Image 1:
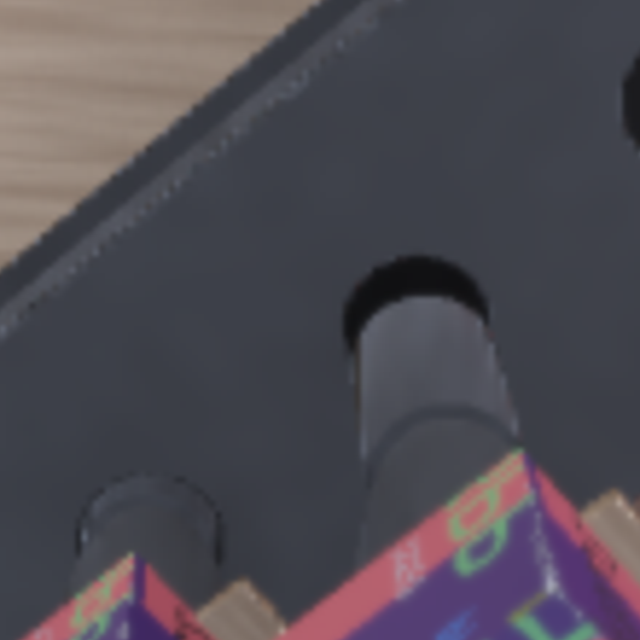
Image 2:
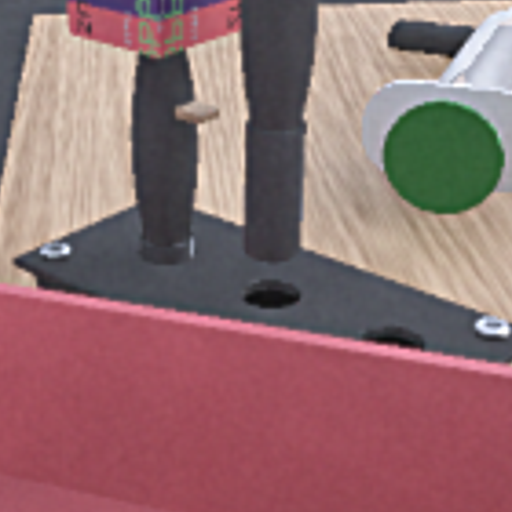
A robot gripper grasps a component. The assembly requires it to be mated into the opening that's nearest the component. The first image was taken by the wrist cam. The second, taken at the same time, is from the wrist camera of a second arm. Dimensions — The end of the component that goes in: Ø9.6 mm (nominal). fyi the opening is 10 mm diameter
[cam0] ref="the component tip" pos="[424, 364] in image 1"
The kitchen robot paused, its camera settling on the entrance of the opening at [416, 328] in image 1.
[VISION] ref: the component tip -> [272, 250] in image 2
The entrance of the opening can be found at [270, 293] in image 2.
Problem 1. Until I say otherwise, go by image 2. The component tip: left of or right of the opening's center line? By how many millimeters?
0.1 mm right

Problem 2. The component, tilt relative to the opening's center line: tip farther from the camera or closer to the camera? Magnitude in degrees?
0 degrees

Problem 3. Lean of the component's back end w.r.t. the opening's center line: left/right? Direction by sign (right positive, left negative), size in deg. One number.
0
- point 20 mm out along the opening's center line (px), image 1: [435, 422]
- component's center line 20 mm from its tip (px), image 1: [444, 467]
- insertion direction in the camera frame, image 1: [0.01, -0.36, 0.93]
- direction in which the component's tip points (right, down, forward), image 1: [0.01, -0.36, 0.93]
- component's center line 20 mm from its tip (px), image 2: [275, 137]
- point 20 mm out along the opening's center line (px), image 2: [273, 185]
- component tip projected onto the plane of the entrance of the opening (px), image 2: [270, 293]
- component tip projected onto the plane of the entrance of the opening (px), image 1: [417, 327]

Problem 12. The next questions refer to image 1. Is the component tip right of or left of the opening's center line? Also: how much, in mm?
0.0 mm
